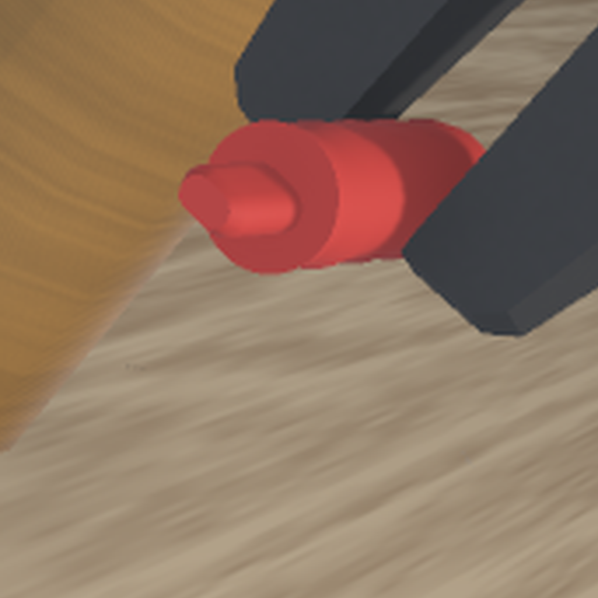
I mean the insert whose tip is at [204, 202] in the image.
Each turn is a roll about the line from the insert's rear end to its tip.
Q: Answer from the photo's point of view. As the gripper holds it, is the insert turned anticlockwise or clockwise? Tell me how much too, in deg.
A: 4° clockwise
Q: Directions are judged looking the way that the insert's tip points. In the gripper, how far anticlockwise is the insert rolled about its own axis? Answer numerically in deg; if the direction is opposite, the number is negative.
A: 4
